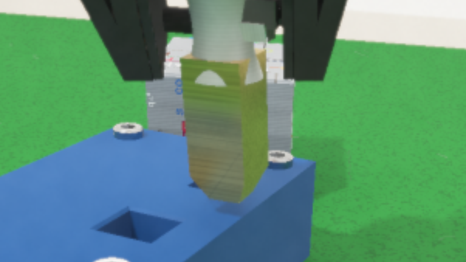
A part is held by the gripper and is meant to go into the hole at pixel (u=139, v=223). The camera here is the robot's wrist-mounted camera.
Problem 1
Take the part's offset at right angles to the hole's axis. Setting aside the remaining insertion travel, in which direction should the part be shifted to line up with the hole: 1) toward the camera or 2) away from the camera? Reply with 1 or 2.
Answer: 1
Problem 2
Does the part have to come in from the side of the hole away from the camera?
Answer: Yes
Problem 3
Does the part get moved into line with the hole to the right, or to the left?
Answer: left
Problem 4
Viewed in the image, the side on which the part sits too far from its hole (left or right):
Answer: Right
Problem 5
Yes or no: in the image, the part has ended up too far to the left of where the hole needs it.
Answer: No
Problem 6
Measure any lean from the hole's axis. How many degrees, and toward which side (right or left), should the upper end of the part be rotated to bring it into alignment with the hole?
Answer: 3° to the right
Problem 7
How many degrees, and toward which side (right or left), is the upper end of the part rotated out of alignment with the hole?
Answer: 3° to the left
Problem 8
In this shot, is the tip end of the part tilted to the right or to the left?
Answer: It's tilted to the right.
